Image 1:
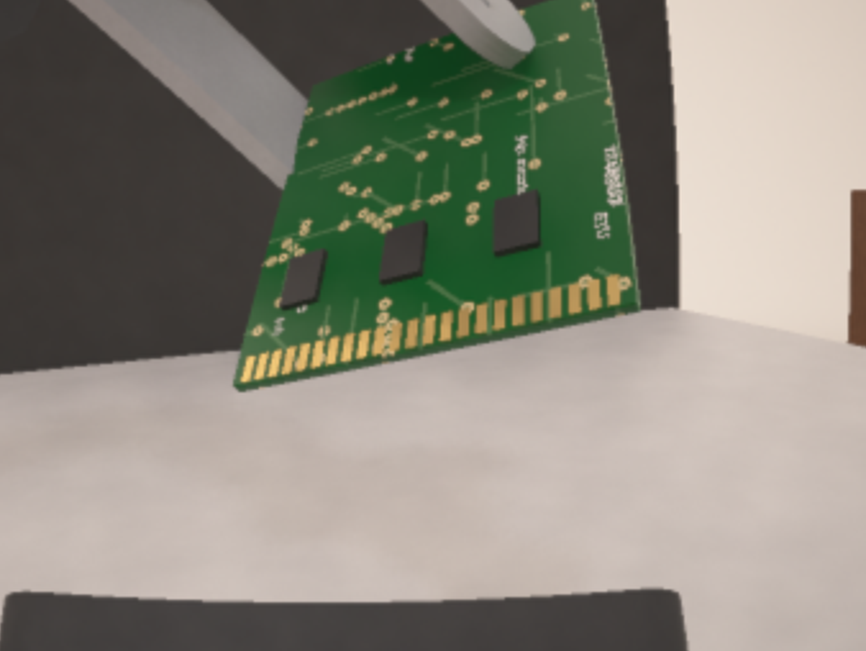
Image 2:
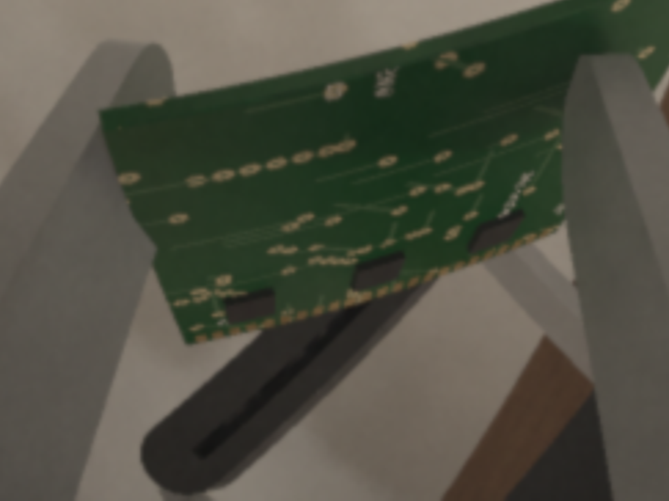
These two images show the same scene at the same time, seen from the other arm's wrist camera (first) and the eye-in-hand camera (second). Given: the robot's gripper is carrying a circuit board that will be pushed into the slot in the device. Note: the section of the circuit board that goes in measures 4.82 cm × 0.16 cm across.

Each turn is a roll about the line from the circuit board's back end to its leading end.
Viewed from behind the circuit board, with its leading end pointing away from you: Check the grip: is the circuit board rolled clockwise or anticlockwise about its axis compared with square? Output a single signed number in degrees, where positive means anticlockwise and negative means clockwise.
23.1

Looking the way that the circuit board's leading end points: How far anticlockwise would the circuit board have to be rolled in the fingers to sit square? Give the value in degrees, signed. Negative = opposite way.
-23.1

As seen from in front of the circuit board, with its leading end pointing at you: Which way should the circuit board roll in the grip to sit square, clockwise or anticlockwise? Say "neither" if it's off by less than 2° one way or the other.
anticlockwise
